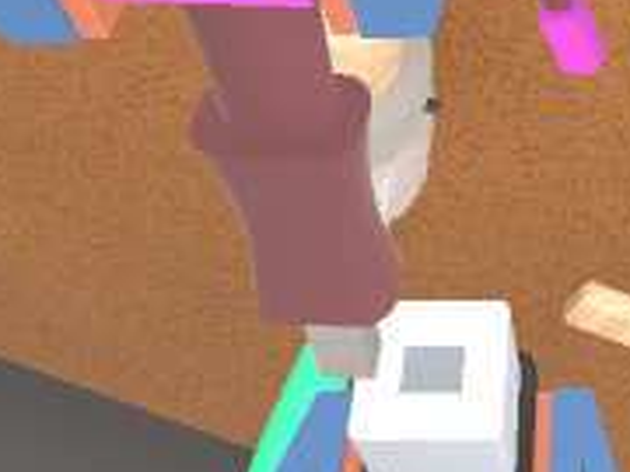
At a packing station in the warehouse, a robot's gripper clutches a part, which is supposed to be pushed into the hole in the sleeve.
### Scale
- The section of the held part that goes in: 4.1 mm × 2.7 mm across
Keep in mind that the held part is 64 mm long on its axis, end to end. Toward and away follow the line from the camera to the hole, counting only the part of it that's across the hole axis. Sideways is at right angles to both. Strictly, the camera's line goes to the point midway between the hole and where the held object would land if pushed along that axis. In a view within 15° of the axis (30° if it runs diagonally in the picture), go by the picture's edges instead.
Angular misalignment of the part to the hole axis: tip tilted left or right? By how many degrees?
Left, 4°
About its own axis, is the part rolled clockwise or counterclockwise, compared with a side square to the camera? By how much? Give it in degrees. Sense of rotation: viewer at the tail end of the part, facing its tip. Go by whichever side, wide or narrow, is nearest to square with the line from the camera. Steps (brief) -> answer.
Across its tip, its midline runs from (325, 359) to (379, 362)
Square to the camera, that would run from (325, 372) to (378, 348)
So it's rolled about 28° clockwise
Answer: Clockwise, 28°
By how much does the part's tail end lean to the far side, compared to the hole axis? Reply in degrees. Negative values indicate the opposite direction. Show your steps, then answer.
Tip at (352, 360)
30 mm back along its center line: (280, 109)
If it were straight, that would be at (253, 144)
The difference has a component of 21.9 px to the far side
At about 14.13 px/mm, that's 21.9 / 14.13 = 1.5 mm
Its tail end leans asin(1.5 / 30) = 3° that way, so its tip points to the near side
Answer: 3
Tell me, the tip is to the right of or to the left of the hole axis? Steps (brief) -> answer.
Tip at (352, 360), hole at (431, 366)
Gap along the axis ≈ 2.3 mm
Pushed straight in, it lands at (357, 372)
Its miss has a component of 71.6 px left
Scale that way ≈ 13.89 px/mm
Offset = 71.6 / 13.89 = 5.2 mm
Answer: Left
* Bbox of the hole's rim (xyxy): [398, 344, 463, 389]
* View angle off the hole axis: 23°
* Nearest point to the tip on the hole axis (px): (427, 354)
